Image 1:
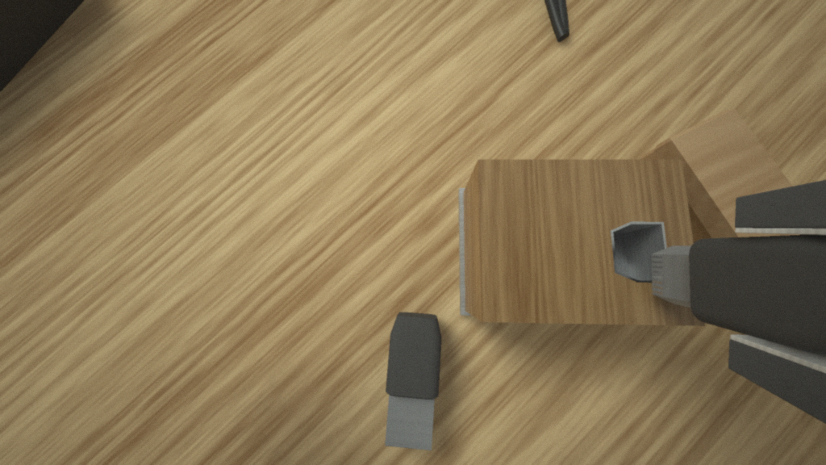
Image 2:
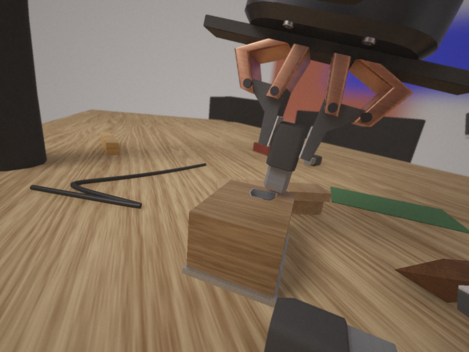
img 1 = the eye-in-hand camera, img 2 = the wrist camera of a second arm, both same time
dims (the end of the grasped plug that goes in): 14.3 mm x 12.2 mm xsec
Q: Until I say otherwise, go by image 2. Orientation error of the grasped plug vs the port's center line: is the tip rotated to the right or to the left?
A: Left

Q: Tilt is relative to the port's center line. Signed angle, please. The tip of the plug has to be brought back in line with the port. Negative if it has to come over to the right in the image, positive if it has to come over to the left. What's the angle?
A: -6°

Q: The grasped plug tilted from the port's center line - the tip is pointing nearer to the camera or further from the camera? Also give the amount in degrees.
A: 5° further

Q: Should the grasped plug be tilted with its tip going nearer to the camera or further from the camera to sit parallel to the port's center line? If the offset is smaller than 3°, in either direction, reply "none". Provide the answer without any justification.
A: Nearer

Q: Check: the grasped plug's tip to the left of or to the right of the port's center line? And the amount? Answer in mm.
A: 6.8 mm right

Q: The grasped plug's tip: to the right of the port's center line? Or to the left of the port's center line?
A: Right

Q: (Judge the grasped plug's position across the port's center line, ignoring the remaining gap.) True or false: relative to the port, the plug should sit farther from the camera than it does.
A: False

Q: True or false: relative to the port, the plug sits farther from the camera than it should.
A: True
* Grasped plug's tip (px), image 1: (677, 274)
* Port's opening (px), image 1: (639, 251)
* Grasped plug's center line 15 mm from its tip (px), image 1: (735, 281)
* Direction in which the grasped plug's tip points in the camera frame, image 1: [0.10, 0.05, 0.99]
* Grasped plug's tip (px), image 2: (275, 187)
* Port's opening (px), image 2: (262, 194)
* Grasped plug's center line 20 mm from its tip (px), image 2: (283, 157)
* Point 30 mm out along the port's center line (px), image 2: (270, 145)
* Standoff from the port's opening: 4.3 mm
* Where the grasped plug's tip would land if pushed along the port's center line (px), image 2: (273, 193)
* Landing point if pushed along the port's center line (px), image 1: (664, 275)
